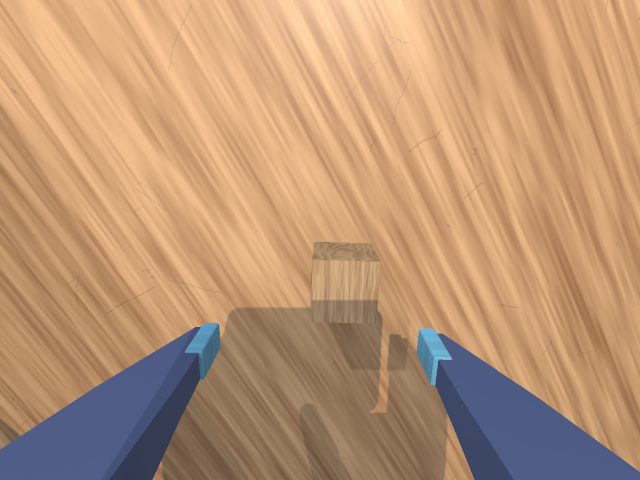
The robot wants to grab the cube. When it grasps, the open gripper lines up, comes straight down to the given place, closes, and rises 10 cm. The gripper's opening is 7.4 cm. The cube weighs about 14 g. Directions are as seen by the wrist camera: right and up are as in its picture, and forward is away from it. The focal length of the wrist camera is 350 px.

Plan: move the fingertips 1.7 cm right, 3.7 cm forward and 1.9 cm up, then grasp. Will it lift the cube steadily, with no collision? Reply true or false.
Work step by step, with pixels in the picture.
Open fingertips: [278, 274] and [431, 278]
Their height above the table: 0.7 cm
Way in: clear.
The fingers overlap it by 2.1 cm from their tips.
Width at the pads: 2.8 cm
Once gripped, the pads press on it head-on.
Weight: about 14 g
Center of mass: [343, 280], 0.1 cm horizontally from the middle of where it's gripped
The pads can hold that.
Answer: true

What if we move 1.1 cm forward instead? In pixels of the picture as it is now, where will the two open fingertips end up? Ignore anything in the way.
[227, 328] and [409, 333]

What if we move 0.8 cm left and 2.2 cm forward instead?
[215, 321] and [384, 326]
